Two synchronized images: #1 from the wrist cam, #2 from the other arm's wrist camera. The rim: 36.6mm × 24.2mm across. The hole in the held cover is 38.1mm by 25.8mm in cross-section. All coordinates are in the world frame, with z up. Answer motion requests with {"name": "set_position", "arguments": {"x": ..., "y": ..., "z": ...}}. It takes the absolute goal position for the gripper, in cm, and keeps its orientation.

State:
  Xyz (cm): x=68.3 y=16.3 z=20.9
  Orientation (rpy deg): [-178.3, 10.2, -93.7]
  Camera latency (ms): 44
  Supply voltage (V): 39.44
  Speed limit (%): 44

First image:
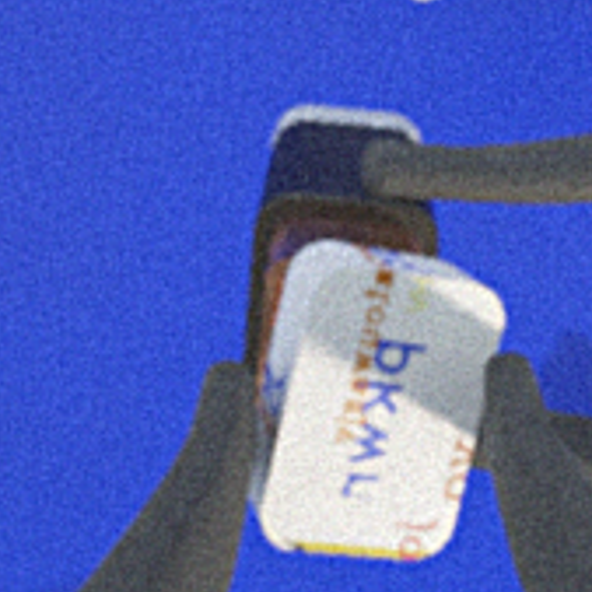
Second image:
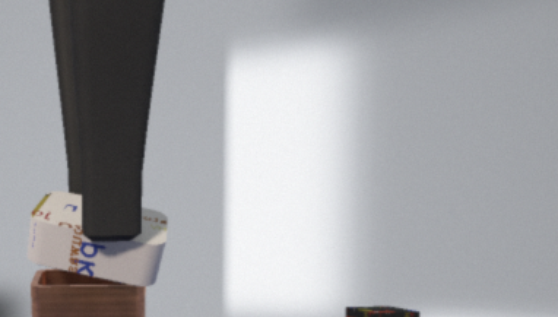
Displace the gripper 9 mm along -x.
{"name": "set_position", "arguments": {"x": 67.4, "y": 16.3, "z": 20.9}}
